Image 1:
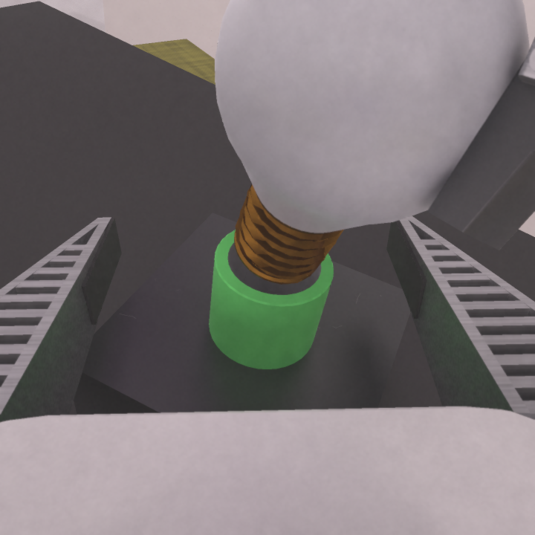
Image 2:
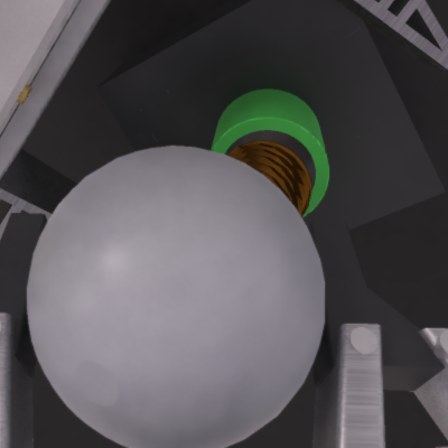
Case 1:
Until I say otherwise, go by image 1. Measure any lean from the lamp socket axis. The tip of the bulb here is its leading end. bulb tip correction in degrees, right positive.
9
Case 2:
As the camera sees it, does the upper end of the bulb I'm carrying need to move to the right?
No
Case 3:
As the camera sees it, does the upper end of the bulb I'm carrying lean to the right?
Yes
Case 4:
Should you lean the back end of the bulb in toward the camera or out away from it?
away
